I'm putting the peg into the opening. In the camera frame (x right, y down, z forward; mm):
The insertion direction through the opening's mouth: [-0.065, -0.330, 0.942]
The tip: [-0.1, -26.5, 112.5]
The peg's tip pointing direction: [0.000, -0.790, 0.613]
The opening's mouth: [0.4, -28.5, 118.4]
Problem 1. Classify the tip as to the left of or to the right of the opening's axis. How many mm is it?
left, 1 mm

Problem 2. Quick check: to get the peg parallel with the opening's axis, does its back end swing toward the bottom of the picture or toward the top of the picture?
up

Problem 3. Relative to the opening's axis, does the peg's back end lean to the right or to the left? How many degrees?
left, 3.1°
